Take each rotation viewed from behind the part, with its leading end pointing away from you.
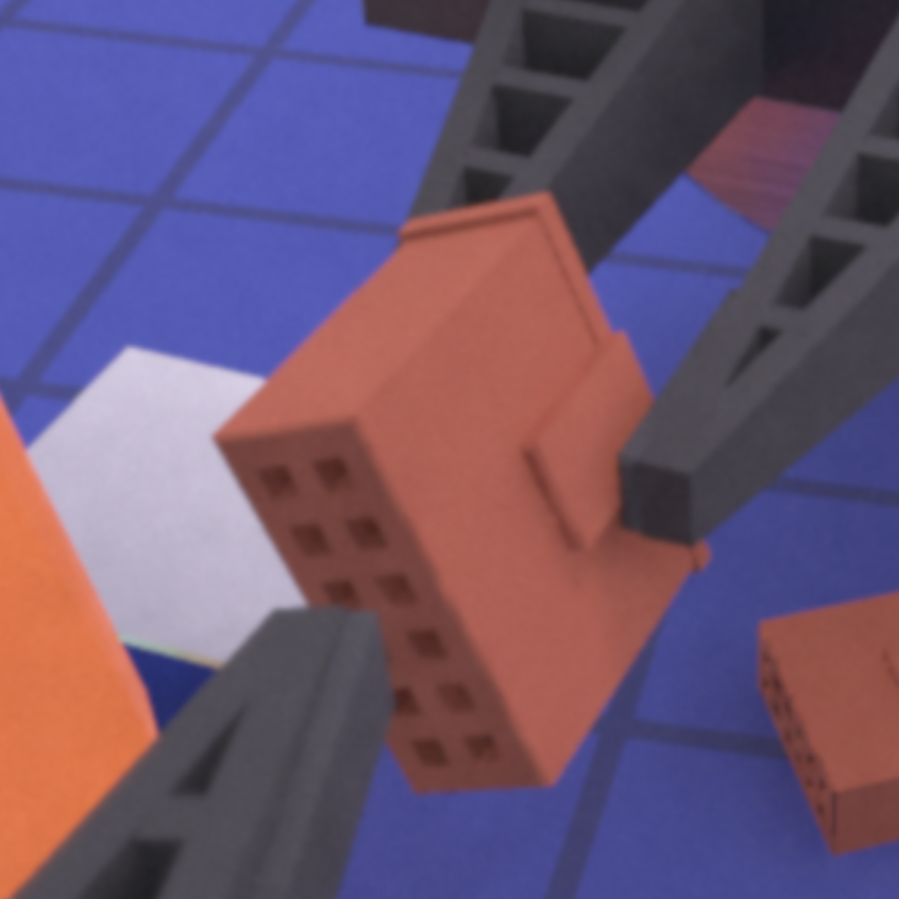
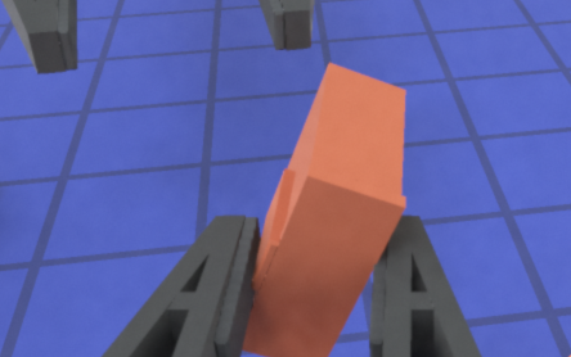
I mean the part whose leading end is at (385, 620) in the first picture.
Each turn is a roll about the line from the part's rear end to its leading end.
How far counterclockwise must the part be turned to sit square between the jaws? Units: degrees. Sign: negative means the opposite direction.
22.4
